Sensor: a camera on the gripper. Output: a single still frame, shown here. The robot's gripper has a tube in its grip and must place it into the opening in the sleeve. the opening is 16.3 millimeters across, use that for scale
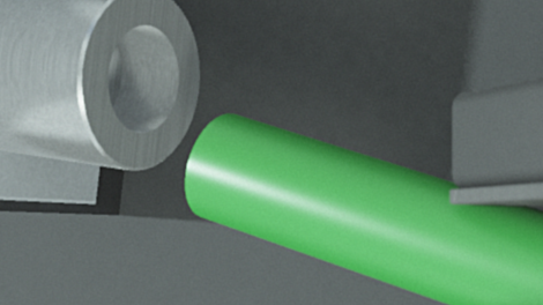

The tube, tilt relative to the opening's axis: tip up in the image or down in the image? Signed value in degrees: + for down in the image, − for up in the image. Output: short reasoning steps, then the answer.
Tip at [219, 165]
30 mm back along its center line: [401, 226]
If it were straight, that would be at [405, 192]
The difference has a component of 34.5 px down in the image
At about 7.43 px/mm, that's 34.5 / 7.43 = 4.6 mm
Its tail end leans asin(4.6 / 30) = 9° that way, so its tip points up in the image
=> -9
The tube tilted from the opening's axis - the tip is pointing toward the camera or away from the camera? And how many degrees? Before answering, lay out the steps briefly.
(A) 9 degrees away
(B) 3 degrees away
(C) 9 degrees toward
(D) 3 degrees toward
If it were straight, the tube would be seen about 55° from end-on
It's seen about 58° from end-on
Its tail end leans 58 - 55 = 3° away from the camera, so its tip points toward the camera
=> D
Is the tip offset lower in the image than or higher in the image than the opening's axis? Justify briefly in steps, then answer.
Tip at [219, 165], opening at [144, 79]
Gap along the axis ≈ 18.1 mm
Pushed straight in, it lands at [120, 151]
Its miss has a component of 74.5 px down in the image
Scale that way ≈ 6.63 px/mm
Offset = 74.5 / 6.63 = 11.2 mm
=> Lower
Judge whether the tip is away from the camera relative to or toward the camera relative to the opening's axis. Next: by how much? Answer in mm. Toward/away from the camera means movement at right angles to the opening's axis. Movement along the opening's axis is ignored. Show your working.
Tip at [219, 165], opening at [144, 79]
Gap along the axis ≈ 18.1 mm
Pushed straight in, it lands at [120, 151]
Its miss has a component of 17.1 px toward the camera
Scale that way ≈ 4.42 px/mm
Offset = 17.1 / 4.42 = 3.9 mm
=> Toward, 3.9 mm
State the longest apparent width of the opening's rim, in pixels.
107 px
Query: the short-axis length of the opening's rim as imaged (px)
70 px
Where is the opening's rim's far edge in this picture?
[178, 85]
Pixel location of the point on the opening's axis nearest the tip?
[243, 90]
